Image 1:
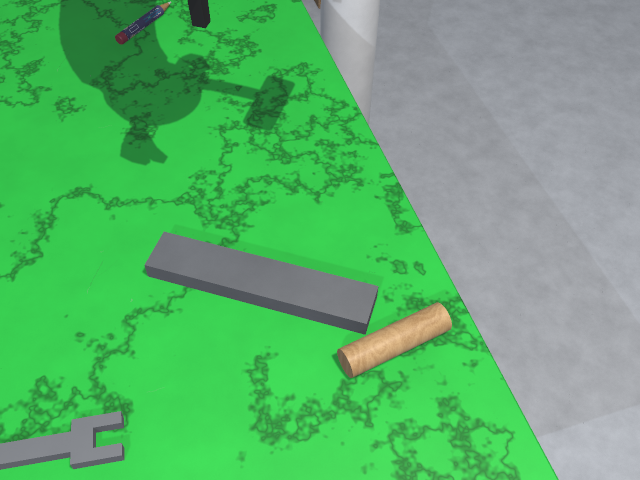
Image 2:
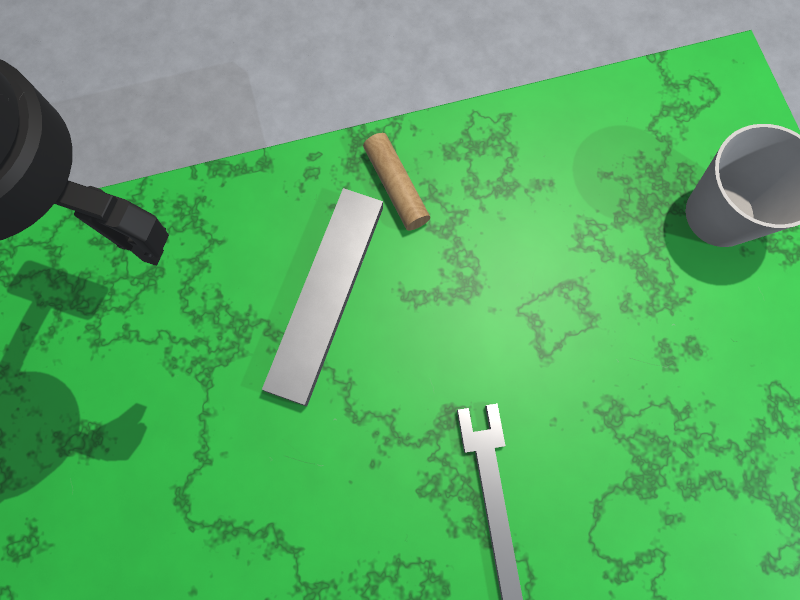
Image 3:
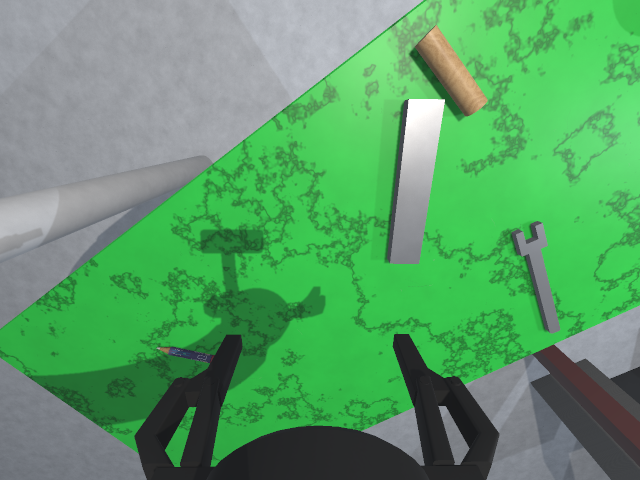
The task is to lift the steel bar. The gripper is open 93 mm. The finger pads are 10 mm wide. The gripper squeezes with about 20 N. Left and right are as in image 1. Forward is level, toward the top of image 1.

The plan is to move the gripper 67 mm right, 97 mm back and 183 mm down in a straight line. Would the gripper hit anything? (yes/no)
no
